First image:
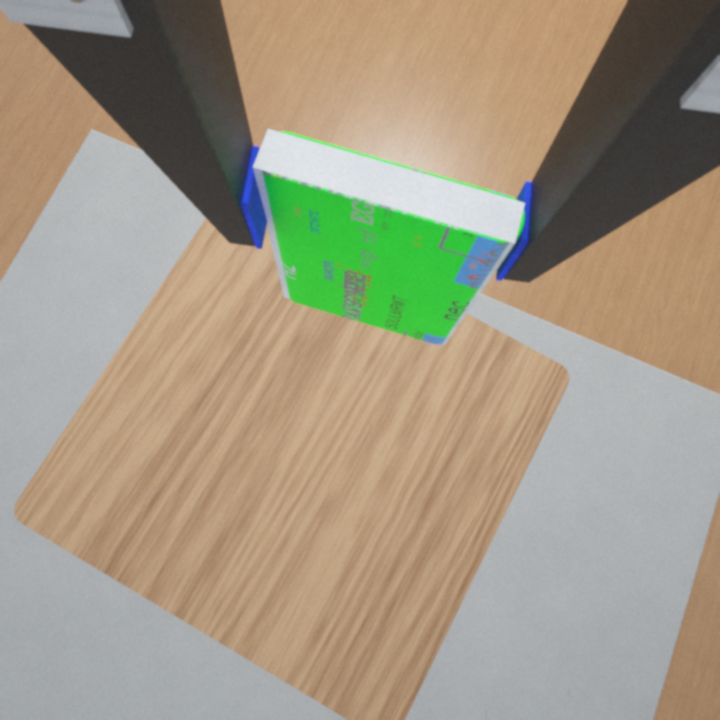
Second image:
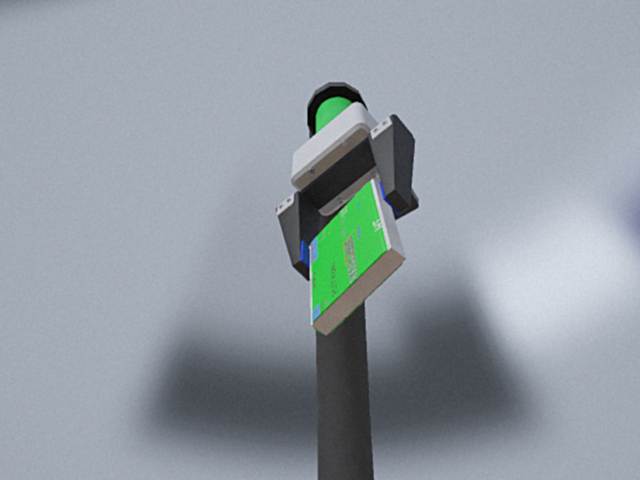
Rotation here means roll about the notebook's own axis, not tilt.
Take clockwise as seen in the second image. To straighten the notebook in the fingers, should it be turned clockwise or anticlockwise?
clockwise
